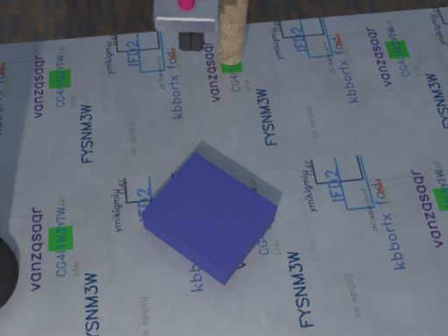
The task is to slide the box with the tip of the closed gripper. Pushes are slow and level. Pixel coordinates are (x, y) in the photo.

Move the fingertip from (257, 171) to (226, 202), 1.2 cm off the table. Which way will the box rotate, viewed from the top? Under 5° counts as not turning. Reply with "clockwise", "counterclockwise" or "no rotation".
no rotation
